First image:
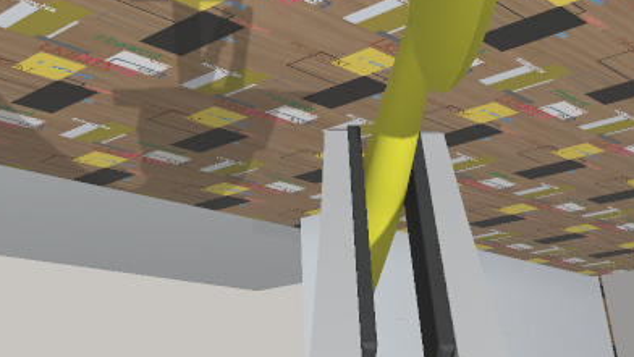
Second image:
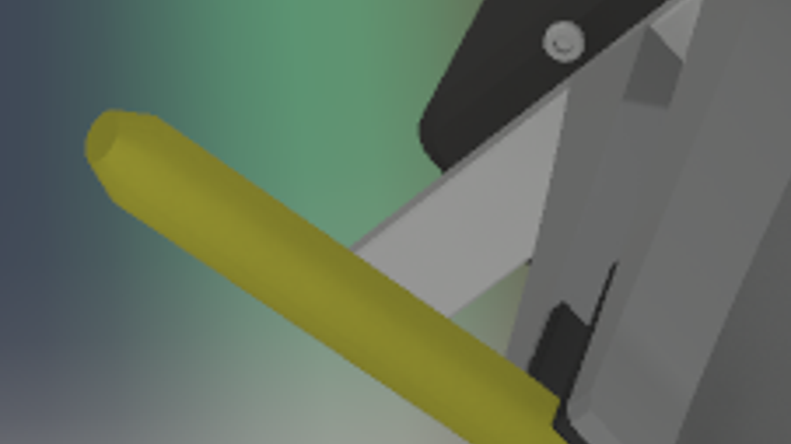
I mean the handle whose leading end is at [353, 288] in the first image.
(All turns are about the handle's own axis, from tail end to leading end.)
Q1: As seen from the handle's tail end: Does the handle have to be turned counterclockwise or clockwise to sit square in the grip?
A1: Counterclockwise

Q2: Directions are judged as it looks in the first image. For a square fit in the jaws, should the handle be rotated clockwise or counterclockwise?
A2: Counterclockwise

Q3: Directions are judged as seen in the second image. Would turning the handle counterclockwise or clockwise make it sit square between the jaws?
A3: Clockwise

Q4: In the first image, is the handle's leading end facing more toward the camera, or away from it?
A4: Away
